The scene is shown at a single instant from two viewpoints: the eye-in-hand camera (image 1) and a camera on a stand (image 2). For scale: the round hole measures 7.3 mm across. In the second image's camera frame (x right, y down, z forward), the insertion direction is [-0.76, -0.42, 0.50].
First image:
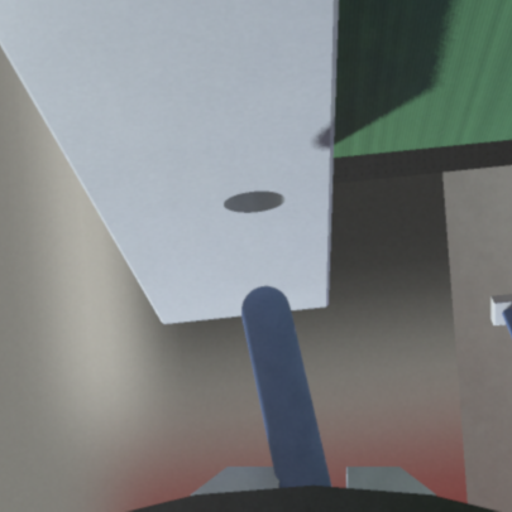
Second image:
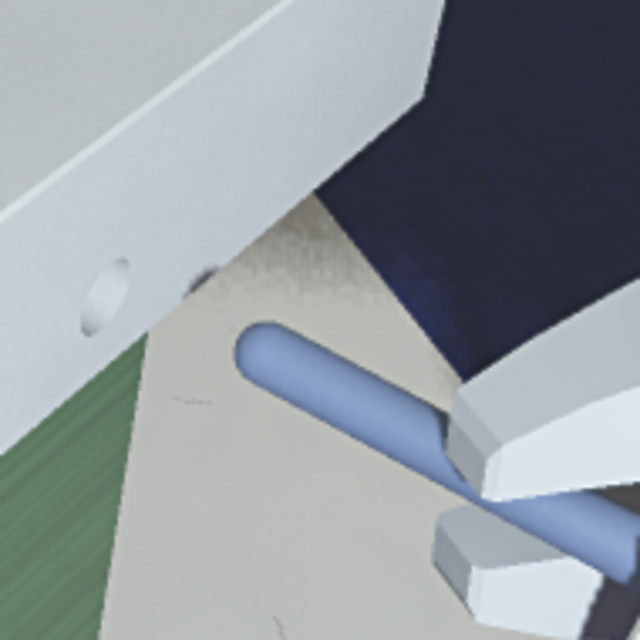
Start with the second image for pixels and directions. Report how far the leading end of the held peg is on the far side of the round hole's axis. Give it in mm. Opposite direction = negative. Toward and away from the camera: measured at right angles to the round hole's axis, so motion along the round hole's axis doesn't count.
2.1

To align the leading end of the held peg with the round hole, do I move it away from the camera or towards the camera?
towards

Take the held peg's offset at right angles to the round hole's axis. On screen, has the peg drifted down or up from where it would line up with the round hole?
Up

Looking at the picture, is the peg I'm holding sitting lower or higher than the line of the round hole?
higher

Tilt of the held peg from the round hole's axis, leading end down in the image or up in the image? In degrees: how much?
up, 1°

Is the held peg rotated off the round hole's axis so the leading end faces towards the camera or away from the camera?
towards

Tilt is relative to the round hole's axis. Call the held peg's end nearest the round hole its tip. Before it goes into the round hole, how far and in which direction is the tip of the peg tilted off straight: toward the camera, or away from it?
9° toward the camera

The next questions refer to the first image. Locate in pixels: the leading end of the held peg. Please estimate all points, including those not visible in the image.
(261, 288)

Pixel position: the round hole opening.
(254, 202)

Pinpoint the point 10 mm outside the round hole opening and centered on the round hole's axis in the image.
(262, 283)

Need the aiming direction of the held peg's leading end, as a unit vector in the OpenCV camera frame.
[-0.22, -0.86, 0.47]

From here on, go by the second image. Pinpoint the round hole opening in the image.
(105, 297)

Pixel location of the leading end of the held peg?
(238, 338)

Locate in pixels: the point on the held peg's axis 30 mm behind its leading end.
(574, 519)

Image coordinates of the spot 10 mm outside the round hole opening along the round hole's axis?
(206, 349)

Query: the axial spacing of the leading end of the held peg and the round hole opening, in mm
11.3 mm

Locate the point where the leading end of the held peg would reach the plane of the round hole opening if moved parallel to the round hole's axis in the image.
(125, 280)

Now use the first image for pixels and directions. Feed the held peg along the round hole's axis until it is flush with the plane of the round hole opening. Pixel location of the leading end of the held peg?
(252, 193)

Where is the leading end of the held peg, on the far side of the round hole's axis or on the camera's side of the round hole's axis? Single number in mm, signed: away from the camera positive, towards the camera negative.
-2.9

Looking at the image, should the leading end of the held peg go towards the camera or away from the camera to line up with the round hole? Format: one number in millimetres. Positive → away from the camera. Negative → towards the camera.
2.9
